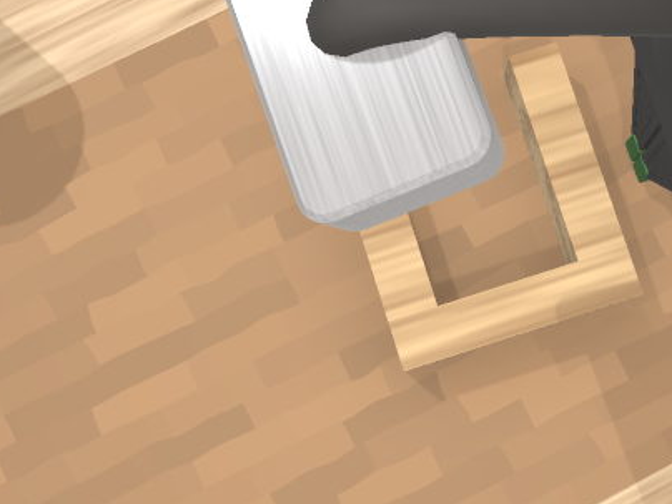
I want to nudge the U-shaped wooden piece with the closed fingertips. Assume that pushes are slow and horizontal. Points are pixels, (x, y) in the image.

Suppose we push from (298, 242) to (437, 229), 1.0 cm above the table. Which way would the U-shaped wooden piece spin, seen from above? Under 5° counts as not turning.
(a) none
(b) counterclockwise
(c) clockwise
a
